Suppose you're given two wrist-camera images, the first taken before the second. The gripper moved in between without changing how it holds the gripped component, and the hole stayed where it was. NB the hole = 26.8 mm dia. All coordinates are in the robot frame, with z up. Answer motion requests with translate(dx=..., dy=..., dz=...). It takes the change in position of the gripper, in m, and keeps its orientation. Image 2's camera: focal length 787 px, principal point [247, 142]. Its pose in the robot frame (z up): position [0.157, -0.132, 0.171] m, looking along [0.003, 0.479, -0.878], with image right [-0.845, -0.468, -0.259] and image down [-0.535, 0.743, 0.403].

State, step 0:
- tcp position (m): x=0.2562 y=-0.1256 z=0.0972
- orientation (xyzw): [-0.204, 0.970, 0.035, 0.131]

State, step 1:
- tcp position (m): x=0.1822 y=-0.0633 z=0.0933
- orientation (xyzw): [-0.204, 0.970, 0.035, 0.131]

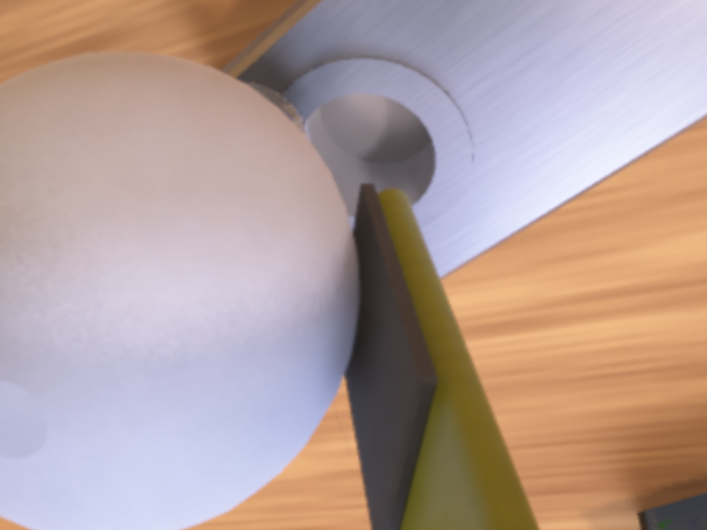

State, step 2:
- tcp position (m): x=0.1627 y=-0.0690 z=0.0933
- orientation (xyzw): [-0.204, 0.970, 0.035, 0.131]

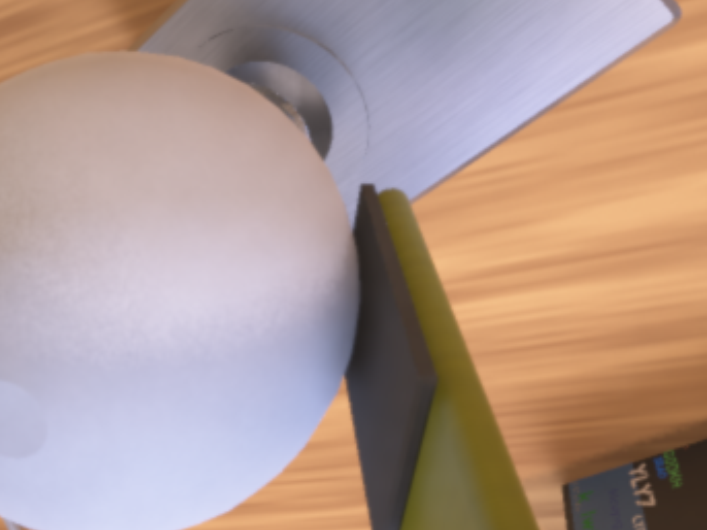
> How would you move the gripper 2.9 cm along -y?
translate(dx=0.0000, dy=-0.0290, dz=0.0000)

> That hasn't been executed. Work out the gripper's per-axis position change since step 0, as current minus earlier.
x=-0.0935 y=0.0566 z=-0.0039

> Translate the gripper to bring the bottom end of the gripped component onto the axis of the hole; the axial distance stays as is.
translate(dx=-0.0010, dy=-0.0017, dz=0.0000)
